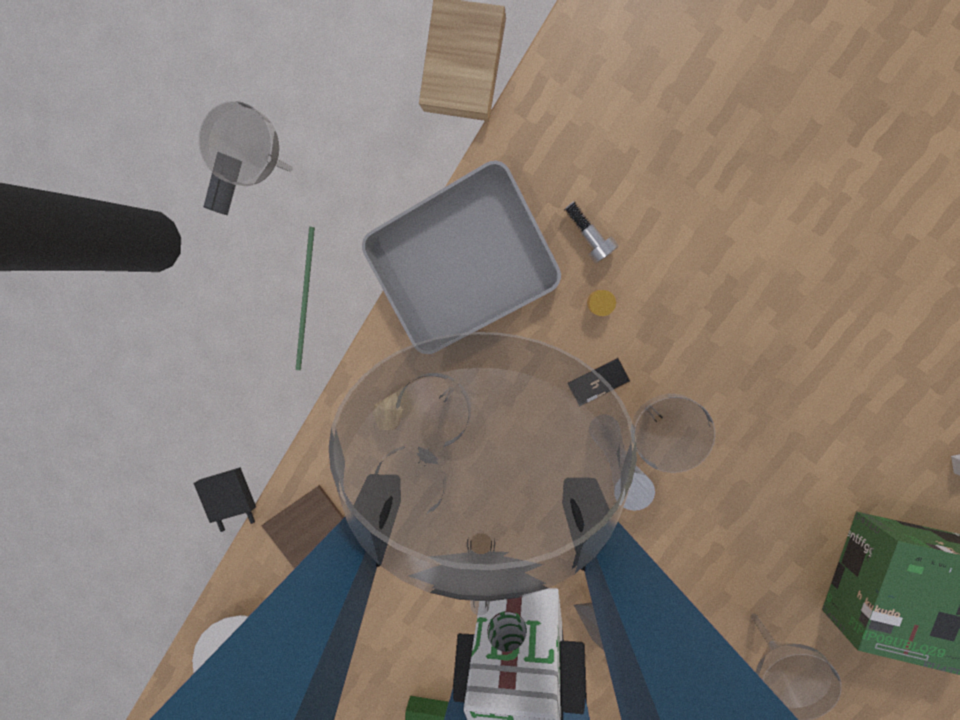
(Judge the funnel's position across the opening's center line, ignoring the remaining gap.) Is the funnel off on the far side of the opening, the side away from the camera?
Yes

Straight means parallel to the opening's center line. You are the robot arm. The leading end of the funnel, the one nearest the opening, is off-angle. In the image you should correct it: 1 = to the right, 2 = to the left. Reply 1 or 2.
1

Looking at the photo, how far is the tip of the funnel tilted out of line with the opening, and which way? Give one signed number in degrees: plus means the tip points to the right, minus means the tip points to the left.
-7.3°

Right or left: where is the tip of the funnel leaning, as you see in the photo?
left

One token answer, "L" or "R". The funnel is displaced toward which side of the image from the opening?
L

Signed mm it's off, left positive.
6 mm

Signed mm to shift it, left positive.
-6 mm

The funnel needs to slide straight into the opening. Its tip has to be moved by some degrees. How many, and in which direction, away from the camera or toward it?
8.7 degrees, toward the camera.

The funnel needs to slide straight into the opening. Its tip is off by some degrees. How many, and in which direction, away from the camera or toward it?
8.7 degrees, away from the camera.

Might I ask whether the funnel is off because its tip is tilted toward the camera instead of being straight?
No
